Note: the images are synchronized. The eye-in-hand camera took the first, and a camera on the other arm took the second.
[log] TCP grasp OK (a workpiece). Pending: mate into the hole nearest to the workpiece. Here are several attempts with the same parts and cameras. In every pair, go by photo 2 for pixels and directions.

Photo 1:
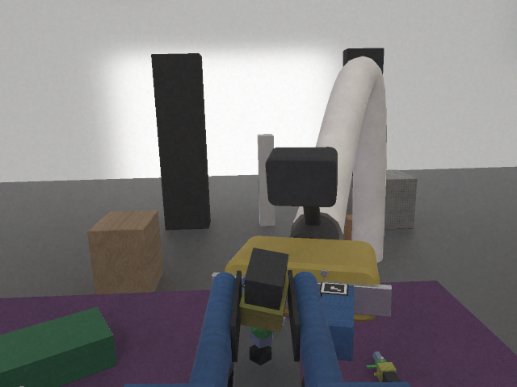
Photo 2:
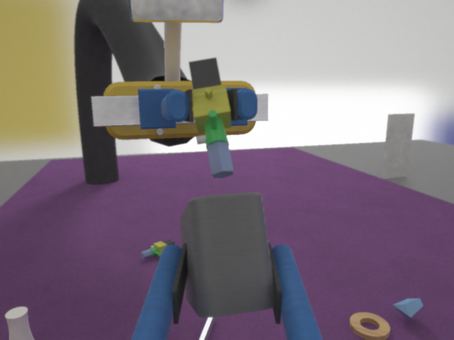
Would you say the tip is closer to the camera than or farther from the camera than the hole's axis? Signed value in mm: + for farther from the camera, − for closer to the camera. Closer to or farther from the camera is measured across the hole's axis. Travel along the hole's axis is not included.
-1
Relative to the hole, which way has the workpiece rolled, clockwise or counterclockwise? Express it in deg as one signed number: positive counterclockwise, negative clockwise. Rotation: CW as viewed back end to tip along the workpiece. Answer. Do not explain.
-12
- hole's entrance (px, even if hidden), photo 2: (226, 200)

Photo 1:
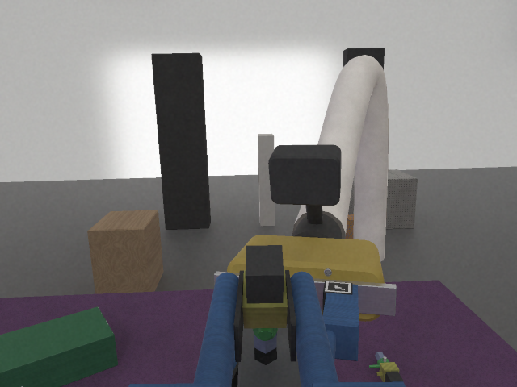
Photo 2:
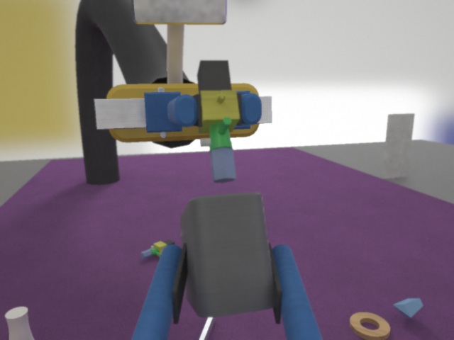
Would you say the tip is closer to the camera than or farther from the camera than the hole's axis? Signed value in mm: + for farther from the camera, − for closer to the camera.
0
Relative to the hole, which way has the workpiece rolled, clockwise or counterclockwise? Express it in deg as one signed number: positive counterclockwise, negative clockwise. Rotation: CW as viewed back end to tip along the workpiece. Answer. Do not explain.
0
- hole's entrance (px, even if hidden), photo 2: (226, 200)

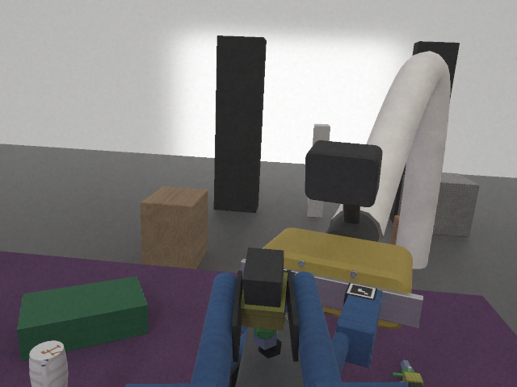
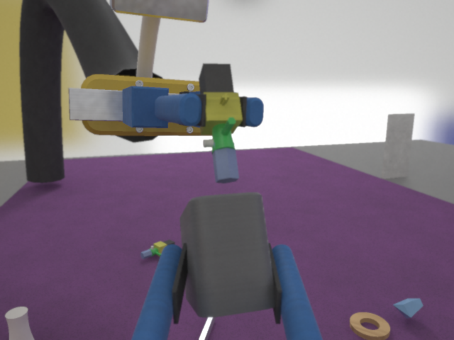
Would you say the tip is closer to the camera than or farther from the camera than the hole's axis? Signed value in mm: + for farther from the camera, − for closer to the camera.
1
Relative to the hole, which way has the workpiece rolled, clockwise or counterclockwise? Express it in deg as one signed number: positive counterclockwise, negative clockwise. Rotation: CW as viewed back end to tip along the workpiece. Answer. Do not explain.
2
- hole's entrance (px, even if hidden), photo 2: (226, 200)

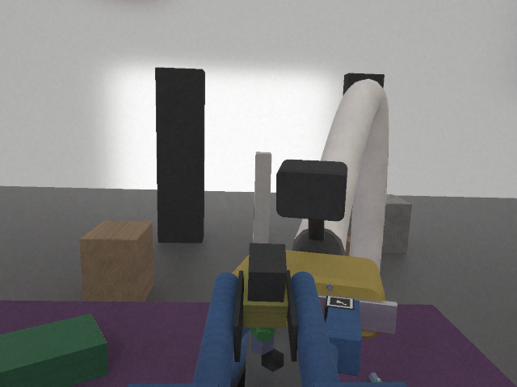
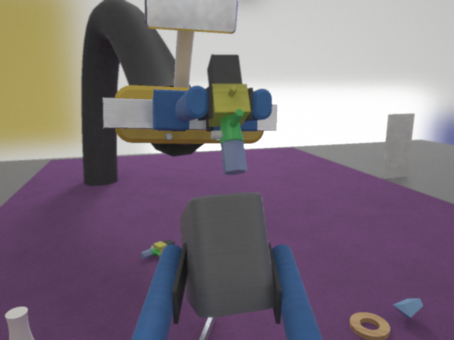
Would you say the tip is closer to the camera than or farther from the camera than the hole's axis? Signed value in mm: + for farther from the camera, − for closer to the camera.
1
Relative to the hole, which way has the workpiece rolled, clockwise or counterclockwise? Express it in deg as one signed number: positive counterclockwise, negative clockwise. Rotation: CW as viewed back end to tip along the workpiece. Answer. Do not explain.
1
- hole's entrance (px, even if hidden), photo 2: (226, 200)
